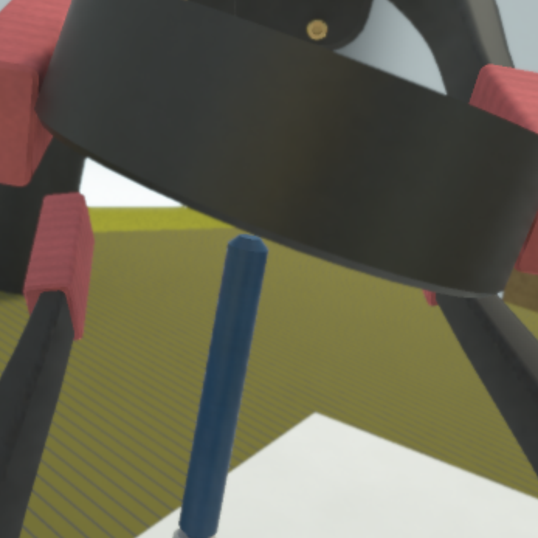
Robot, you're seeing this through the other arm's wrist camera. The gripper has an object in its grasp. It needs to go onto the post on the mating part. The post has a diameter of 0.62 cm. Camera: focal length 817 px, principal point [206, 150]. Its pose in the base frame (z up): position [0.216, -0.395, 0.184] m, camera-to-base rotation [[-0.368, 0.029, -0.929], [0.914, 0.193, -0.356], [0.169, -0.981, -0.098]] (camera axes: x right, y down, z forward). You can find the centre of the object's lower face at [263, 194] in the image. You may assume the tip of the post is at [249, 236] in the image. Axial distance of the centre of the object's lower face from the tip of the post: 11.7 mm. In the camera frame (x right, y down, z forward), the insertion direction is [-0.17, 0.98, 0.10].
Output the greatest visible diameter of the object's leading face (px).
502
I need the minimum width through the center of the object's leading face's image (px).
67
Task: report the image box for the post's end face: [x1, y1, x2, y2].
[239, 234, 260, 239]
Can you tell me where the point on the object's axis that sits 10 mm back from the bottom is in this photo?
[298, 104]
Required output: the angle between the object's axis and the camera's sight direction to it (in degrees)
82.7
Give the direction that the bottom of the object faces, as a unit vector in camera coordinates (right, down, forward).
[-0.35, 0.93, 0.10]
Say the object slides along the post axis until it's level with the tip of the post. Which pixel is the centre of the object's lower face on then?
[244, 302]
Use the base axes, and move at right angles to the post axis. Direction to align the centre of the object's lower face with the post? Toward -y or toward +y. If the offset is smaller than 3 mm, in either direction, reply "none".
-y
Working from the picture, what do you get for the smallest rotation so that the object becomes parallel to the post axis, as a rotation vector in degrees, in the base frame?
[10, 3, 0]
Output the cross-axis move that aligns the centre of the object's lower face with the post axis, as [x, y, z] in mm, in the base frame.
[-34.4, -11.1, 0.0]
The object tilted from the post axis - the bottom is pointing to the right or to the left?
Left
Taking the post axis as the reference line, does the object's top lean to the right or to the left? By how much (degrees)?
10.7° right
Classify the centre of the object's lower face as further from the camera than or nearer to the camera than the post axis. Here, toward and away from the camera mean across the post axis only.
Nearer
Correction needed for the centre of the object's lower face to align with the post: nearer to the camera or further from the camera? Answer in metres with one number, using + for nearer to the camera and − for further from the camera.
-0.0361
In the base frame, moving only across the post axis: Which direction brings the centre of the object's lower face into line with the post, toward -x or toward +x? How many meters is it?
0.0344 m -x
